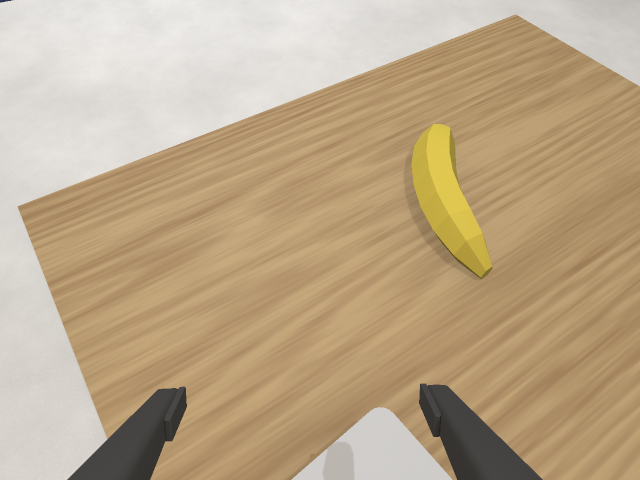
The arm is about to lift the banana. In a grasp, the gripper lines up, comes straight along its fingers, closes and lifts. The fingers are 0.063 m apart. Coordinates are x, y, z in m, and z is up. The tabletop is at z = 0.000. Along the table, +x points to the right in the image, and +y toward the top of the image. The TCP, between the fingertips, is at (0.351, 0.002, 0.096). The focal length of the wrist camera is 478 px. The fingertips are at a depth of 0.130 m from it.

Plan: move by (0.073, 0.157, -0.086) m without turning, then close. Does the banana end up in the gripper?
Yes

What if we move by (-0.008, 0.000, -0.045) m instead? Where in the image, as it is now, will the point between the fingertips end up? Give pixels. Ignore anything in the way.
(279, 439)

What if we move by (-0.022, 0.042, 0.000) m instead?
(238, 265)

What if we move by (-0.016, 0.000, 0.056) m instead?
(212, 283)

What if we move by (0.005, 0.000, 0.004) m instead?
(322, 390)

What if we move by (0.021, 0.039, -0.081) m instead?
(352, 371)

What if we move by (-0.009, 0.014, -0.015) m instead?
(275, 365)

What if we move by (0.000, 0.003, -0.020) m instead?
(304, 406)
